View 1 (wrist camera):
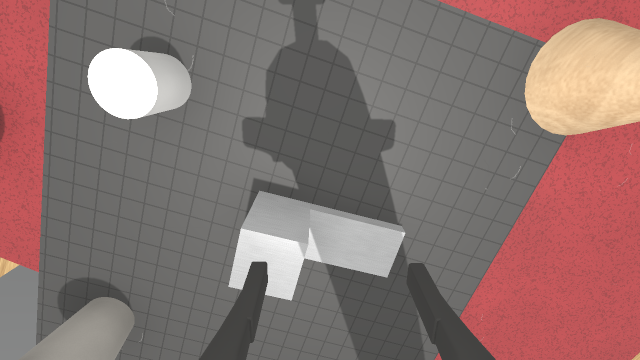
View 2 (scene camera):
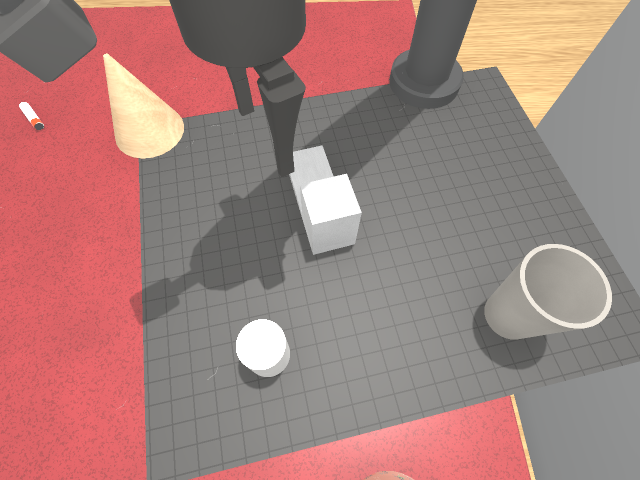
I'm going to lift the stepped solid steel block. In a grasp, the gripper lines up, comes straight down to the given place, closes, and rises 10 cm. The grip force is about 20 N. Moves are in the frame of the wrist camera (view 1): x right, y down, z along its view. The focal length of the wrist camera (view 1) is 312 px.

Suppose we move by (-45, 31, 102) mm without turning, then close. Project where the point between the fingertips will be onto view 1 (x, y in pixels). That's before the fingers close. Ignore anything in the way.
(270, 273)

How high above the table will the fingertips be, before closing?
34 mm

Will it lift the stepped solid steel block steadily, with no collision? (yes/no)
no
